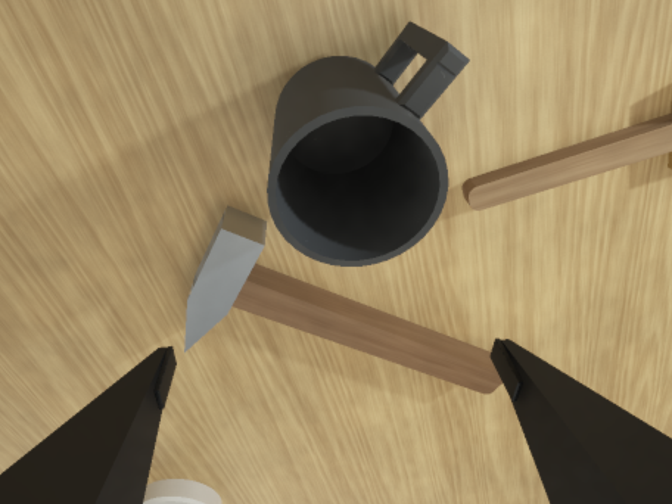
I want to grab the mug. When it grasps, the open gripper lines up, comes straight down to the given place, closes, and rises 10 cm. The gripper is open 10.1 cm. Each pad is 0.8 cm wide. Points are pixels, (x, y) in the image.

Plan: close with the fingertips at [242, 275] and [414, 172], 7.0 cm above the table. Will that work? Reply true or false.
false
